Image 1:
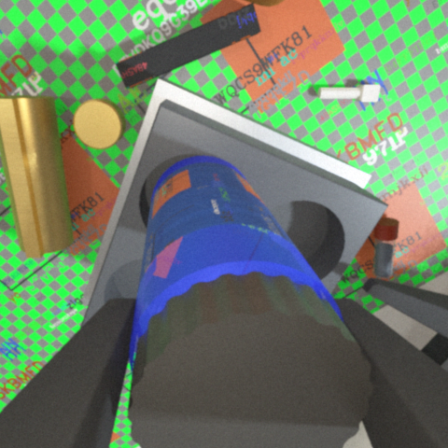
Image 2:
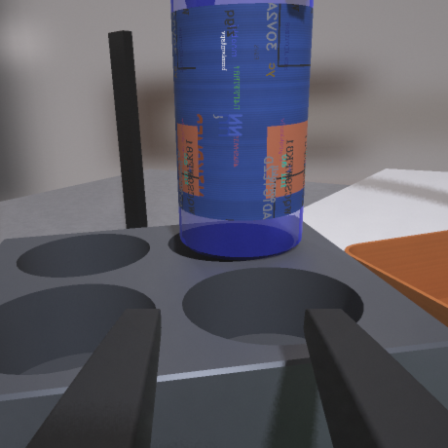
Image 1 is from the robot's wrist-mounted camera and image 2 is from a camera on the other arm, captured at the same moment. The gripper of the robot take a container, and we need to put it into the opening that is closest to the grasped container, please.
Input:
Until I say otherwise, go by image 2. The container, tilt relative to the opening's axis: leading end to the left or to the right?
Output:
Left
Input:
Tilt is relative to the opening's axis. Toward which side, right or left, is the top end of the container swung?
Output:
right
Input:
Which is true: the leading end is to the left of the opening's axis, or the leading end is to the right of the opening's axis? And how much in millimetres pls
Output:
Right, 3.7 mm
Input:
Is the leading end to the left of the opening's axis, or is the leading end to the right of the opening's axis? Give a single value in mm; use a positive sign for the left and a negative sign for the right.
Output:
-3.7
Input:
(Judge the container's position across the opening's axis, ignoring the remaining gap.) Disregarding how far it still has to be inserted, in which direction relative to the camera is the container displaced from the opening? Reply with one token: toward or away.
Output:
toward
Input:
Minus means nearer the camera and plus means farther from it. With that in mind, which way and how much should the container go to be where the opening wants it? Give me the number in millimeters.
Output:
+3.1 mm
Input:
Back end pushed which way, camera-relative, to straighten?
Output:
Away from the camera.
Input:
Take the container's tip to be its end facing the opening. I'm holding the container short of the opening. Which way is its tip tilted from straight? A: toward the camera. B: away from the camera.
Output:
B
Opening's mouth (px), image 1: [191, 206]
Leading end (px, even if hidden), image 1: [201, 204]
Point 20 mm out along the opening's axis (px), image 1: [191, 222]
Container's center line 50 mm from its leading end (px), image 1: [214, 253]
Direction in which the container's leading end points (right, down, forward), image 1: [-0.09, -0.40, 0.91]
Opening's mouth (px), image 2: [230, 239]
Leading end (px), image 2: [240, 238]
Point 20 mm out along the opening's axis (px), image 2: [228, 190]
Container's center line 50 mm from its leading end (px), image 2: [240, 105]
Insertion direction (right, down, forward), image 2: [0.05, 0.96, 0.27]
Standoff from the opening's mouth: 1.4 mm
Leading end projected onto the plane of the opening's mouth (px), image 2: [240, 242]
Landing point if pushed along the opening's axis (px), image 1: [201, 203]
